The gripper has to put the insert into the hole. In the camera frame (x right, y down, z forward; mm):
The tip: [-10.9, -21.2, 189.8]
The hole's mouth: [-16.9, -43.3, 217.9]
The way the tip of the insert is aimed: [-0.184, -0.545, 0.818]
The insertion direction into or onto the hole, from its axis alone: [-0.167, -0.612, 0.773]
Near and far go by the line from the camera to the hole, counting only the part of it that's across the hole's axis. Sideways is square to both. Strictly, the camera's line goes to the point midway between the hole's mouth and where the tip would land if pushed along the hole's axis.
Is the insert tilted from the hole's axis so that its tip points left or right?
left

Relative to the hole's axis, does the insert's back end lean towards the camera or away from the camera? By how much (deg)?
towards, 4.4 deg

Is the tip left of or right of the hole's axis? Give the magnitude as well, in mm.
0.0 mm

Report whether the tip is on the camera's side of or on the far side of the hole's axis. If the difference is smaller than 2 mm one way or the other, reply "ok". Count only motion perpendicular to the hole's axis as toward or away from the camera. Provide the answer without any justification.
ok
